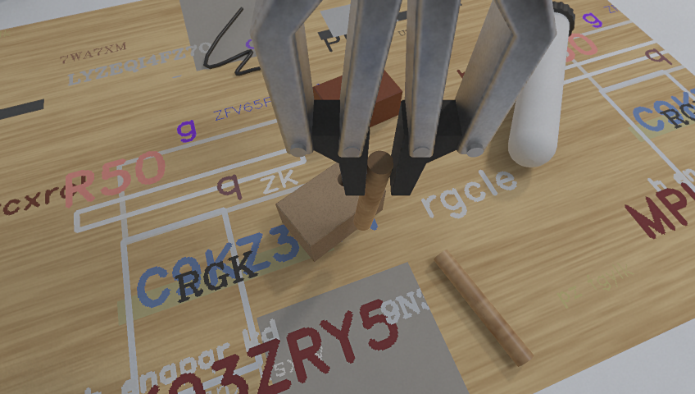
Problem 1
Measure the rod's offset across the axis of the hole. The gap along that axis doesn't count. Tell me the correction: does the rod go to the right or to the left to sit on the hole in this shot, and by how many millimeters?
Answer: To the left, 9.3 millimeters

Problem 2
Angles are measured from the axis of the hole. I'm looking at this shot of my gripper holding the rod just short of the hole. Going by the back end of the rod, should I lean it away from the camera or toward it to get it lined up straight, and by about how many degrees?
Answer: Away from the camera, 5°

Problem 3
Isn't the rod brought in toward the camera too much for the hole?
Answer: Yes

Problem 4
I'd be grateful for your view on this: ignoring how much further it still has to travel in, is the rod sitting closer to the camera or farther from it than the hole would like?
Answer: closer

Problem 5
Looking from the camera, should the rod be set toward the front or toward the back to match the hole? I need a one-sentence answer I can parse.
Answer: It should be set toward the back.

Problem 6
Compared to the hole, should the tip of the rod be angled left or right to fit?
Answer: Right.
